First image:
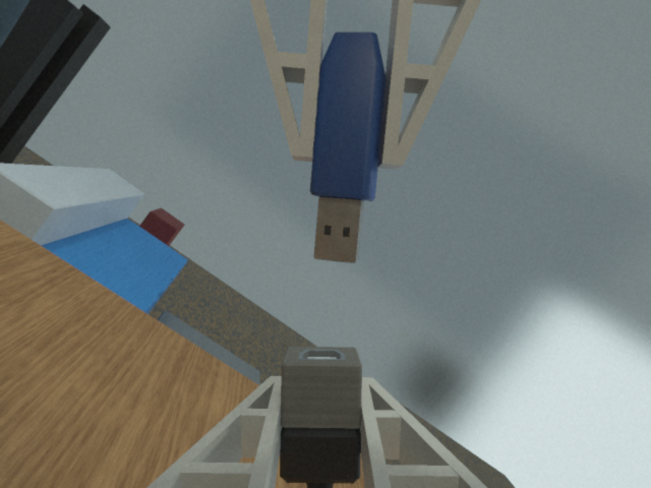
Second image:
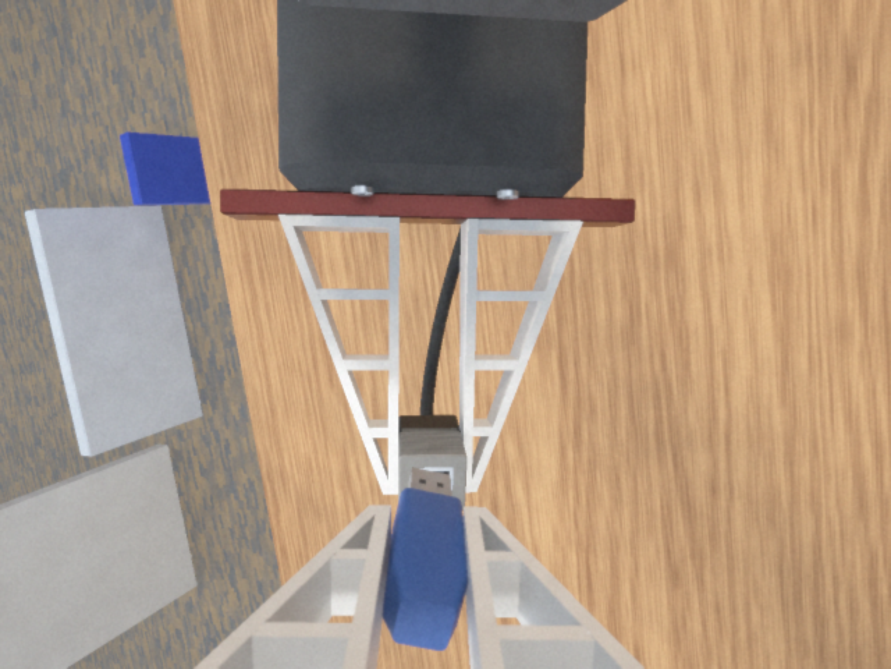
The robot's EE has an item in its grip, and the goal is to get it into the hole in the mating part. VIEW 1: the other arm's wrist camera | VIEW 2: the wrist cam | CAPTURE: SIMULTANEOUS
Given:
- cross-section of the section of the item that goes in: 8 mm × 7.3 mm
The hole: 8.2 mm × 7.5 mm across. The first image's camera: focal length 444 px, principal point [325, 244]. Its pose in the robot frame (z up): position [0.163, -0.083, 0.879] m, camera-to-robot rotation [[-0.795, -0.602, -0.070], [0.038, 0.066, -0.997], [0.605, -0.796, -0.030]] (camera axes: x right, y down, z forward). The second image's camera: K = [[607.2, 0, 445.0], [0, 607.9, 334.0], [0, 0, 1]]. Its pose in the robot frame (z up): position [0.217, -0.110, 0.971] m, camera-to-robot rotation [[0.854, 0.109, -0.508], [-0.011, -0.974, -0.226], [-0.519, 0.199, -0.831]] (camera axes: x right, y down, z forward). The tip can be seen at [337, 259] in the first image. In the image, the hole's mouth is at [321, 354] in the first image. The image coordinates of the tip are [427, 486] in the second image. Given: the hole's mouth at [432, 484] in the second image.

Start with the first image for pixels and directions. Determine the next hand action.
Swing the item's tail end 4.1° left and 4.2° to the far side, pivoting on its tip. Twist it 11.7° counterclockwise, as seen from its tail end. Move the item 3.0 mm left and 12.4 mm to the far side. Then guide it straight in.
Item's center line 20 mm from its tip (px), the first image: [346, 156]
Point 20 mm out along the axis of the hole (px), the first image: [323, 264]
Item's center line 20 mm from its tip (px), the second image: [426, 539]
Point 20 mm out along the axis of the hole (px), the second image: [438, 533]
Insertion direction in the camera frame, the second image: [-0.09, -0.29, 0.95]
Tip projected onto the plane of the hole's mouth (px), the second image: [422, 439]
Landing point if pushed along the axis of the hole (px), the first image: [335, 370]
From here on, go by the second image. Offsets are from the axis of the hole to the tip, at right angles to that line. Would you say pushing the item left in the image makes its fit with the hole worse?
Yes
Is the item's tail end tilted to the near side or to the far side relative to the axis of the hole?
Near side
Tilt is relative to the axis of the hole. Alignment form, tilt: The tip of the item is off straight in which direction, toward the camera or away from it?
The tip is off straight by 4.8° away from the camera.
